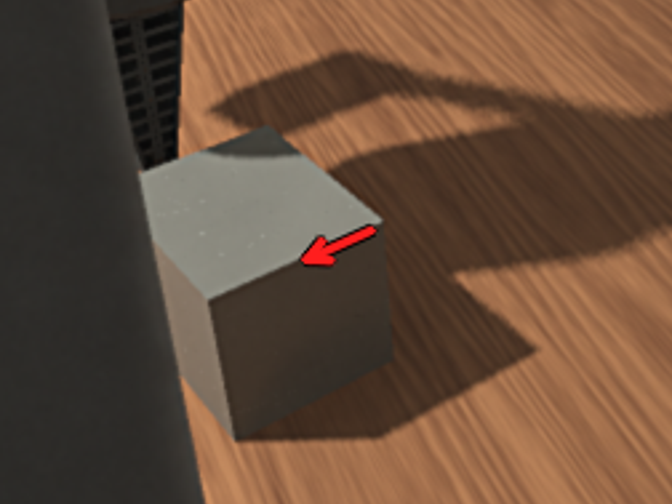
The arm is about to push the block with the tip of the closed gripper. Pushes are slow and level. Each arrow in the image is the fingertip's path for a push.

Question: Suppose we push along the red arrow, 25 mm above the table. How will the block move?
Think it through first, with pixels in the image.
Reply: The push goes from (371, 230) to (306, 259).
In the image, it goes mostly left.
The center of mass is at (252, 275). Projected to the push's height, it's at (253, 284).
The push's line passes through the center of mass.
Pushing left, through the center of mass, slides it with almost no turn.
Answer: It slides along with almost no turn.
